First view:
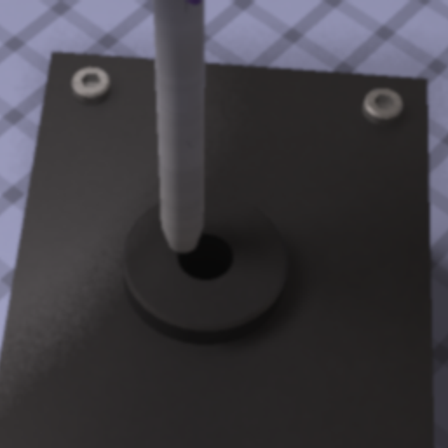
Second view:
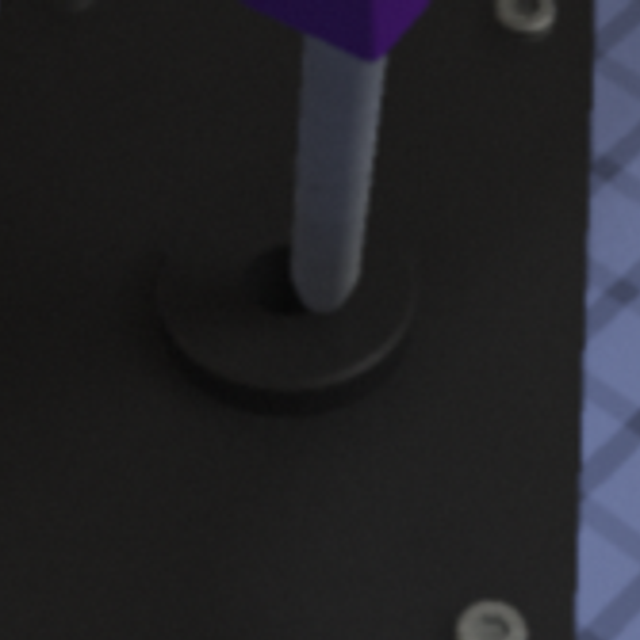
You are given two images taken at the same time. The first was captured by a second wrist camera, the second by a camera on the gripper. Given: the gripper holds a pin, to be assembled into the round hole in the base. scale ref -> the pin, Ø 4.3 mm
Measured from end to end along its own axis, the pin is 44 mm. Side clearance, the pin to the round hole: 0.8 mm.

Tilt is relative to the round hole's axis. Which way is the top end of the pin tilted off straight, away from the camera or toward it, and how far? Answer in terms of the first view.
Away from the camera, 10 degrees

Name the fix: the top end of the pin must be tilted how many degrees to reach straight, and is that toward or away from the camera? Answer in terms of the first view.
10 degrees toward the camera

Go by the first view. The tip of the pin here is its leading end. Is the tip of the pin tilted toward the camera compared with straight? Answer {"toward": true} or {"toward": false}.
{"toward": true}

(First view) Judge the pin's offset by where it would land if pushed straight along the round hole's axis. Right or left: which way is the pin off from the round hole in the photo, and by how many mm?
Left, 2 mm

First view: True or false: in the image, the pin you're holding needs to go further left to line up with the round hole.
False

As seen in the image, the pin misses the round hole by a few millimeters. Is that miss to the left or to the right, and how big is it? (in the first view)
To the left, 2 mm

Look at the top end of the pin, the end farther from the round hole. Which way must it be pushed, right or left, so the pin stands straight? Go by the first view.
Right

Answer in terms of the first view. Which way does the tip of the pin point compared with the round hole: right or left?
Right

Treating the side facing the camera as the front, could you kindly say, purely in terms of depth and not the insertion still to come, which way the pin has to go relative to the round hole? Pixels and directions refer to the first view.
Toward the front
